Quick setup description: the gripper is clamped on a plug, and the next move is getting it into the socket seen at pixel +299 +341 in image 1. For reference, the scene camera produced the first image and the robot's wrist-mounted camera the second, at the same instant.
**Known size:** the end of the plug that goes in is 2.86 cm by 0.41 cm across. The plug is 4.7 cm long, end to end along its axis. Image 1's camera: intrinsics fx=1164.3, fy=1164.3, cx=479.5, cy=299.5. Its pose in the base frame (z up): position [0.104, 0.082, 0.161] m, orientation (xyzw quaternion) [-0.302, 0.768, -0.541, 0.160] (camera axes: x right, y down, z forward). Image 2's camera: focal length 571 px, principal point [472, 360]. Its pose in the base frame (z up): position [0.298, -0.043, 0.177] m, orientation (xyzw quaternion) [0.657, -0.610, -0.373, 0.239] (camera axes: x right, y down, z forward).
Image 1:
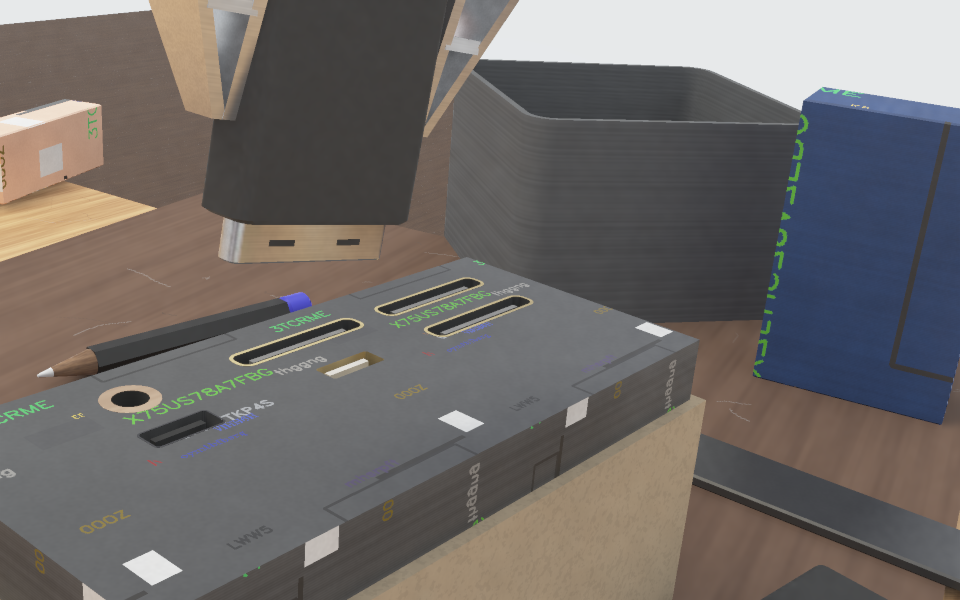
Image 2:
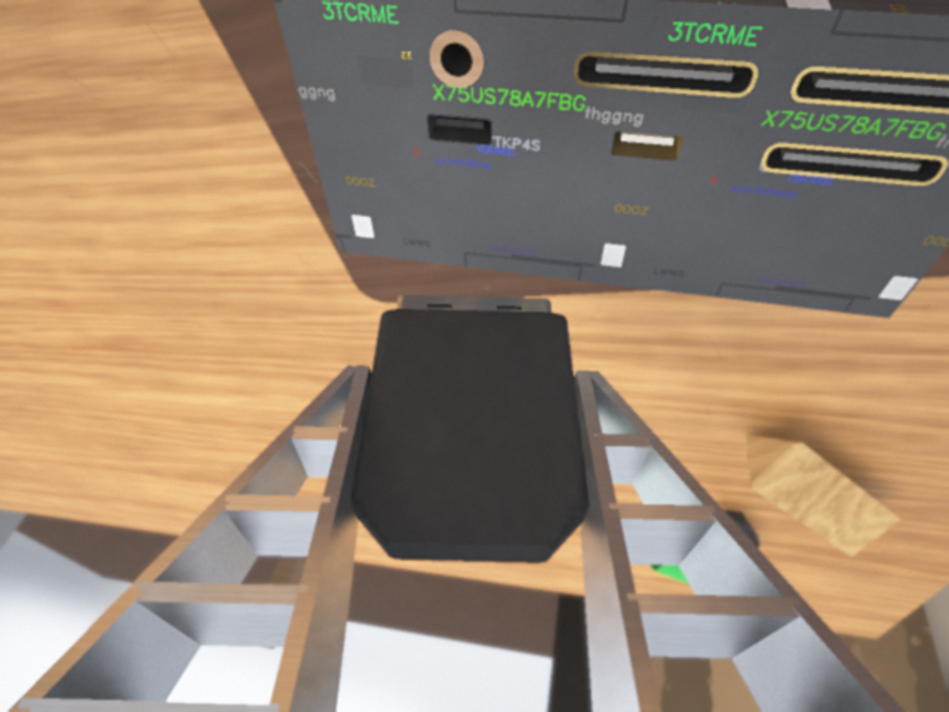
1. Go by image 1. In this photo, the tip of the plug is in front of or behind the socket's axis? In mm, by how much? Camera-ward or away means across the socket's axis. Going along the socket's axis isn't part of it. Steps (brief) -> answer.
Image 1: tip at [303, 258], socket at [299, 341]
Image 2: tip at [474, 303], socket at [663, 74]
Let g be the gap along the axis, d the offset away from image 1's camera, and s the offset to the right in image 1
s ≈ 0.2 mm
In image 1 it looks 11.8 mm out along the axis: 0.92 g + 0.4 d = 11.8
In image 2 it looks -33.8 mm across the axis (right is positive): 0.83 d + 0.55 s = -33.8
Solving: g = 30.6 mm, d = -40.9 mm
Final answer: in front, 40.9 mm

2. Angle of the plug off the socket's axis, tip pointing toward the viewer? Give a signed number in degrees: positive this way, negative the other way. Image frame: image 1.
8

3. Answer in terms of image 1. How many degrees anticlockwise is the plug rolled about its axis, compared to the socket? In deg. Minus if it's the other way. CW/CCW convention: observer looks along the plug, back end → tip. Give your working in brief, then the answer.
Across its tip, its midline runs from [222, 260] to [374, 256]
Matched to the socket, that would run from [225, 261] to [371, 255]
So it's rolled about 2° clockwise
Final answer: -2

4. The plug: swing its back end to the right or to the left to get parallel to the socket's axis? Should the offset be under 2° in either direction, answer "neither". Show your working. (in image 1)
Tip at [303, 258]
30 mm back along its center line: [337, 48]
If it were straight, that would be at [309, 47]
The difference has a component of 28.4 px to the right
At about 7.44 px/mm, that's 28.4 / 7.44 = 3.8 mm
Its back end leans asin(3.8 / 30) = 7° that way, so its tip points to the left
Final answer: left
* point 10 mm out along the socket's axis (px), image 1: [300, 290]
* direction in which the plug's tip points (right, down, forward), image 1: [-0.19, 0.96, 0.22]
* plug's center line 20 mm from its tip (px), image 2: [472, 389]
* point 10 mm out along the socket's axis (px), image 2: [663, 103]
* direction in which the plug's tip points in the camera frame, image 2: [0.02, -0.78, 0.63]
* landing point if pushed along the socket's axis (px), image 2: [502, 204]
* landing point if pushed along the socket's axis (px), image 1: [297, 448]

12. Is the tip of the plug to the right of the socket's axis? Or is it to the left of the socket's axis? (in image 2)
left

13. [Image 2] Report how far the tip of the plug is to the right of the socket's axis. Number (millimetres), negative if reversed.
-26.3

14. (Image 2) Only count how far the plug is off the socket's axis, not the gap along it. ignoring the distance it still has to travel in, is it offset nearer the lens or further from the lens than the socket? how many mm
further from the lens, 31.2 mm
